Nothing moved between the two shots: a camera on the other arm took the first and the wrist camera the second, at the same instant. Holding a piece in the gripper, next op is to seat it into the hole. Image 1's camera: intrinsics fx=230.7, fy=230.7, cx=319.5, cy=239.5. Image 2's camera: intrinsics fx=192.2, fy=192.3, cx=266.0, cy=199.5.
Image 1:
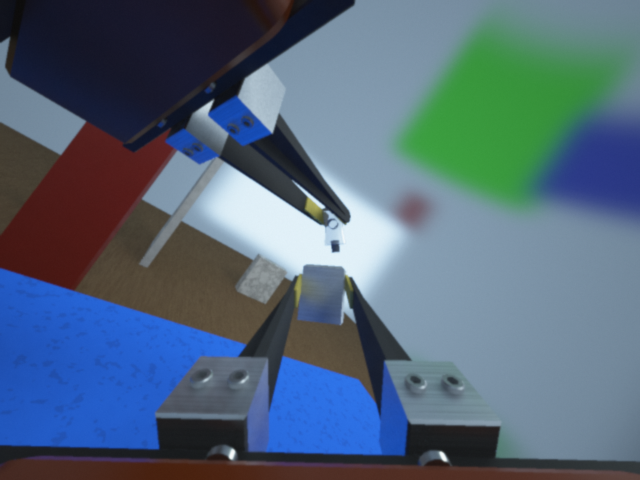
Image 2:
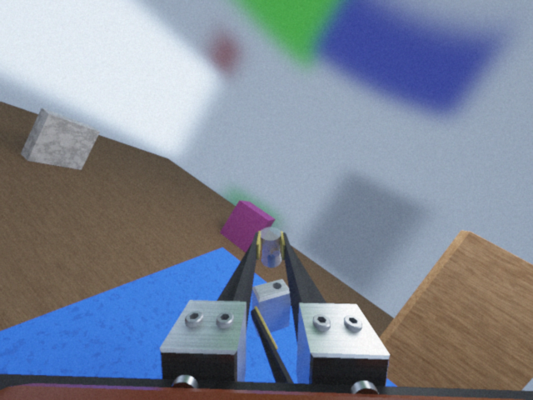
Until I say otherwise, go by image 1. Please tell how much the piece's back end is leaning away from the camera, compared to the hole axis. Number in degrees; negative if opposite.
-8.1
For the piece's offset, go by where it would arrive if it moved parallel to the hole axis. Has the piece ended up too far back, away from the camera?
Yes
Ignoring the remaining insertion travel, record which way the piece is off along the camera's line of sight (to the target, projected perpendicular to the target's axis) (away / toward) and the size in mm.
Away, 10.9 mm
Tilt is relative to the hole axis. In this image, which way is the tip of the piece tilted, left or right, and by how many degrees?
Right, 8.8 degrees
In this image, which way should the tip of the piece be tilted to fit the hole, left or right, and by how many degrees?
Left, 8.8 degrees
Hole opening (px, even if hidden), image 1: (333, 266)
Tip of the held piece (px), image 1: (335, 252)
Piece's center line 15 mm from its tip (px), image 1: (334, 232)
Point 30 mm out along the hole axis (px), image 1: (336, 224)
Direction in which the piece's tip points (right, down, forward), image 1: [0.07, 0.99, -0.08]
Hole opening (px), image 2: (277, 285)
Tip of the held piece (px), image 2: (271, 265)
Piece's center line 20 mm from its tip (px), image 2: (271, 246)
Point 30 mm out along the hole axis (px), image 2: (278, 252)
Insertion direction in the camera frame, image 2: [-0.03, 0.96, 0.28]
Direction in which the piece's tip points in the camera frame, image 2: [0.04, 0.88, 0.47]
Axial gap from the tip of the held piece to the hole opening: 11.7 mm
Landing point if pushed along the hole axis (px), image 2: (271, 277)
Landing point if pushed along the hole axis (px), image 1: (334, 268)
